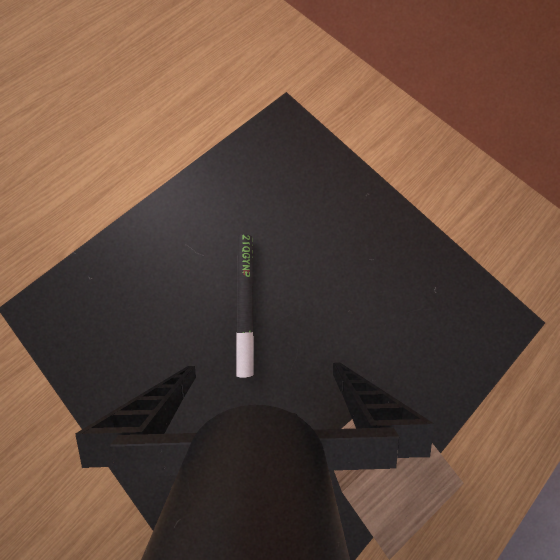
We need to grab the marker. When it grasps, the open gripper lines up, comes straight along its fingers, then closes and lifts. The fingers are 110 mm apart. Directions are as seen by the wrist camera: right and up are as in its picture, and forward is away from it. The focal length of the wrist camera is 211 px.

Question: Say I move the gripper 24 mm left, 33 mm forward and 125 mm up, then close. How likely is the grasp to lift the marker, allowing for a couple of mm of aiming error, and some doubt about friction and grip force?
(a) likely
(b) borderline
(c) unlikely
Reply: c
